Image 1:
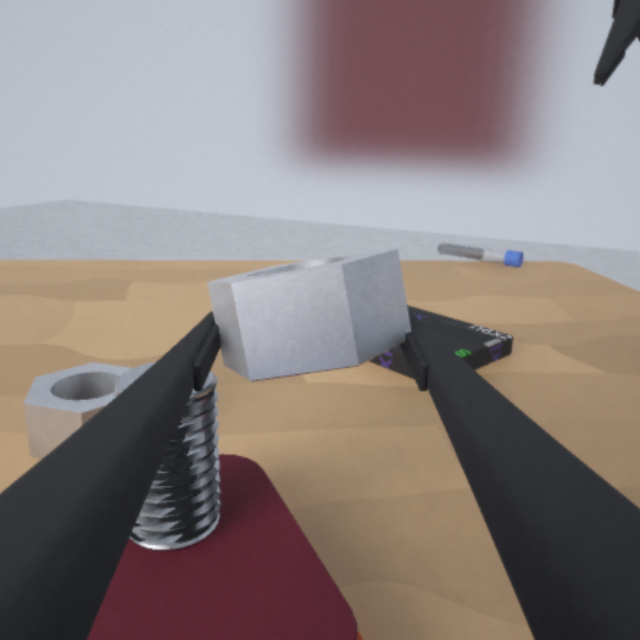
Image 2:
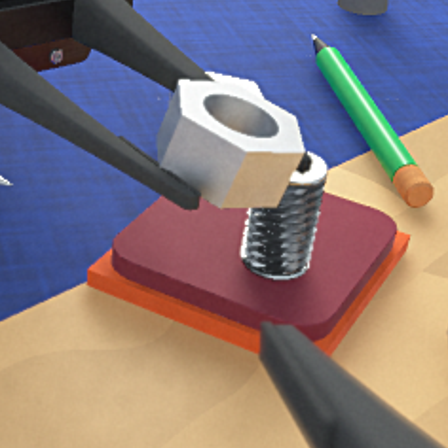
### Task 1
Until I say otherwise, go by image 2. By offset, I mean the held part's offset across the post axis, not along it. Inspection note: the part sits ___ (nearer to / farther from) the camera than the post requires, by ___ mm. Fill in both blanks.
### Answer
Nearer to, 21 mm

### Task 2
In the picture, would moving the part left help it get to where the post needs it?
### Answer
No

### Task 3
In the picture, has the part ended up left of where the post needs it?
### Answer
Yes

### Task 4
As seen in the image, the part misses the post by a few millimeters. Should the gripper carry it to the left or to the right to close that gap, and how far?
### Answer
To the right, 20 mm

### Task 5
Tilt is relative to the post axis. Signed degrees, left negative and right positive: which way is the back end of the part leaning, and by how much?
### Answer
+15°

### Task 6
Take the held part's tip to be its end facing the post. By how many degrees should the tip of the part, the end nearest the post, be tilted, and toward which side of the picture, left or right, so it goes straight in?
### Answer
15° to the right
